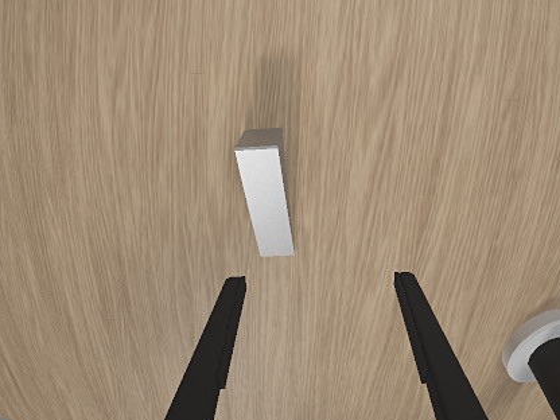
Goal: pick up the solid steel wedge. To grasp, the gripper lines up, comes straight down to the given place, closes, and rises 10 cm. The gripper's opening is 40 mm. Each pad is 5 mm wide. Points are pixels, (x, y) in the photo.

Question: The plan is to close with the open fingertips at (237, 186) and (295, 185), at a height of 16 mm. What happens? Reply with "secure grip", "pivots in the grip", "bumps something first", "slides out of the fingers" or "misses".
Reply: secure grip
